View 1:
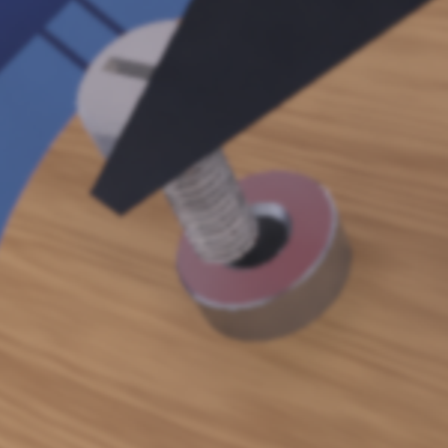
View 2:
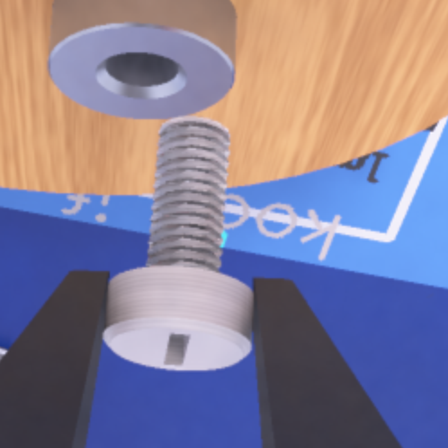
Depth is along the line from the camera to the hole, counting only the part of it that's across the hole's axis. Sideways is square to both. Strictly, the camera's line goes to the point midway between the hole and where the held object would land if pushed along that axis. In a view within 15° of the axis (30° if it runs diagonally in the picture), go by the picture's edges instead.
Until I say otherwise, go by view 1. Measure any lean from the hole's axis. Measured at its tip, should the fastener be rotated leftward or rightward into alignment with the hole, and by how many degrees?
Rightward, 2°
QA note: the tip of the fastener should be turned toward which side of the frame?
Right
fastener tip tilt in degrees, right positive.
-2
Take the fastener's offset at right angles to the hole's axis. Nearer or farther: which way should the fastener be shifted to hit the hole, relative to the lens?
Farther
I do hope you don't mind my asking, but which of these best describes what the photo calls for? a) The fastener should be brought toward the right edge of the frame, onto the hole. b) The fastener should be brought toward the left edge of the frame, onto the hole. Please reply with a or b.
a
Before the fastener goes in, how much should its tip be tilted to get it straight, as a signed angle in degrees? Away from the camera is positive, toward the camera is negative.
+2°
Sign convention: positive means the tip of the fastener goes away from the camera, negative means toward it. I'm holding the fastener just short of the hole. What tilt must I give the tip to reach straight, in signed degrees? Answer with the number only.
2
